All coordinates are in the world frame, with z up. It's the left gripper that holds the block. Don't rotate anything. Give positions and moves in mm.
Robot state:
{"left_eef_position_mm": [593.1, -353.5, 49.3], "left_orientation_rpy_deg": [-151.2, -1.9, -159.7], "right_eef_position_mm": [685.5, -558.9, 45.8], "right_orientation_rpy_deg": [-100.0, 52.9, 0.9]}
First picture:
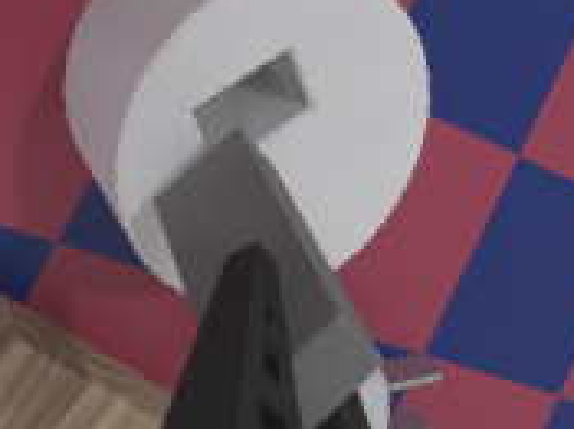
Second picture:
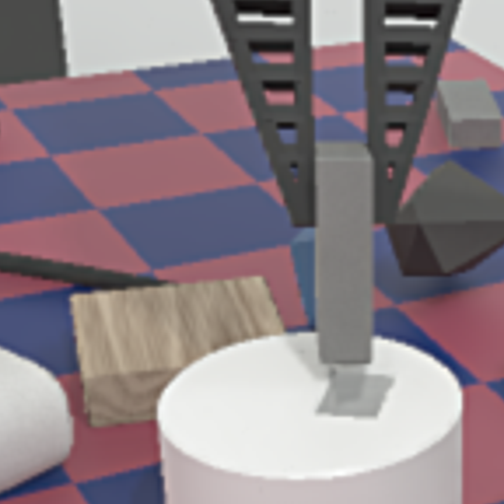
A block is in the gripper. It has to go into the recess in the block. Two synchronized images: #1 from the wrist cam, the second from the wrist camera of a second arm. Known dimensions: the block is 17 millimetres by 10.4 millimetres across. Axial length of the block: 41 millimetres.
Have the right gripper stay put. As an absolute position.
[685.5, -558.9, 45.8]
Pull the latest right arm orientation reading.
[-100.0, 52.9, 0.9]
